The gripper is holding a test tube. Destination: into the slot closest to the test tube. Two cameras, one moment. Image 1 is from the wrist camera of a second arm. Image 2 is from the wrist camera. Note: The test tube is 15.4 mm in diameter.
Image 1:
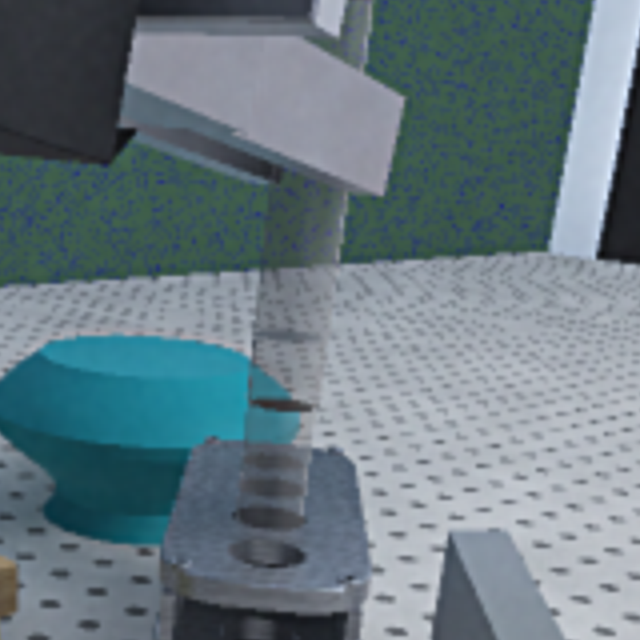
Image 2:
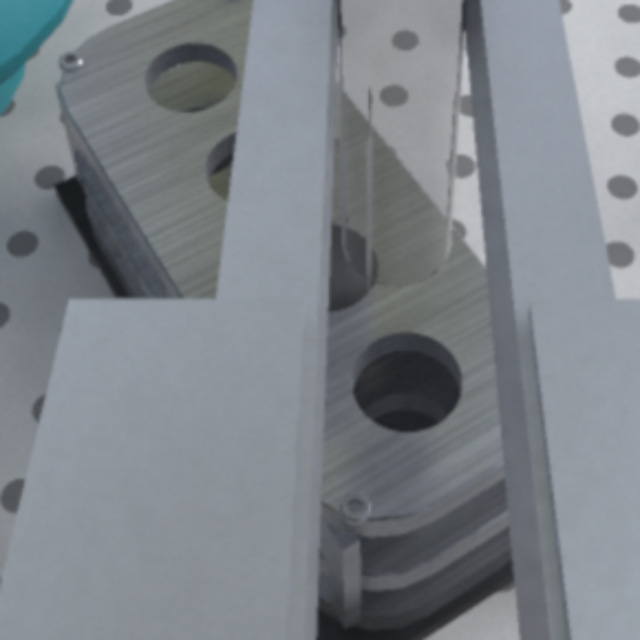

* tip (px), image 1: [282, 404]
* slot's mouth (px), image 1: [266, 553]
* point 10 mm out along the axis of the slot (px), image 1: [271, 509]
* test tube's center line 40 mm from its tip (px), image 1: [306, 206]
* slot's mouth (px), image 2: [406, 381]
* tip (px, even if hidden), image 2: [396, 244]
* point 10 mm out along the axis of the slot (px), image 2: [408, 347]
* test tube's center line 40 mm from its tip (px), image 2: [400, 50]
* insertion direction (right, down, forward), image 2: [0.00, 0.71, 0.70]
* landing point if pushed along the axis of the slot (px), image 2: [394, 363]
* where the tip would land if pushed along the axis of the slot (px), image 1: [267, 547]
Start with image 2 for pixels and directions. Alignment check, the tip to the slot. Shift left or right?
right
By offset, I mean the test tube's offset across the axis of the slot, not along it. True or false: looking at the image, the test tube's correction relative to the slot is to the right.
True
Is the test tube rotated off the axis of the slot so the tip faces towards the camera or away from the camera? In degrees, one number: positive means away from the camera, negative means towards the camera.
-1
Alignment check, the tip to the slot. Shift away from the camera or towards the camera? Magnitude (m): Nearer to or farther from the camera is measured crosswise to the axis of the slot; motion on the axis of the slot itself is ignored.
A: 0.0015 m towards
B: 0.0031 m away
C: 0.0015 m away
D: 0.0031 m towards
D
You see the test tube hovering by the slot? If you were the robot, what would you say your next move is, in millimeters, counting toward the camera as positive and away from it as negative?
+3.1 mm
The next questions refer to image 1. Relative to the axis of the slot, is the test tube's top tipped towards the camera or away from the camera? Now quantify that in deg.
away, 1°
